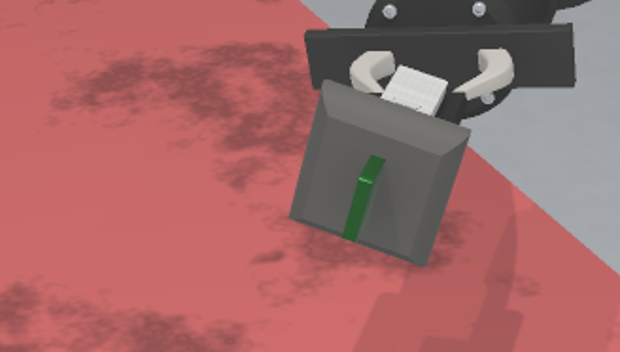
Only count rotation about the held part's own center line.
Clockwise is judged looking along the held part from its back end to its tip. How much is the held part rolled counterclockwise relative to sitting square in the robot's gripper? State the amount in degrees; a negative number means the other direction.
21.4
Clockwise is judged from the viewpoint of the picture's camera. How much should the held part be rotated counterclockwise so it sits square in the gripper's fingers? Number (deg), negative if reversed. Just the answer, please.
21.4
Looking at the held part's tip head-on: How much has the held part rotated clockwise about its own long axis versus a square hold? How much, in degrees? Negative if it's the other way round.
21.4
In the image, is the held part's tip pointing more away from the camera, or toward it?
toward
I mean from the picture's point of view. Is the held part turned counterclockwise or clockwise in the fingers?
clockwise
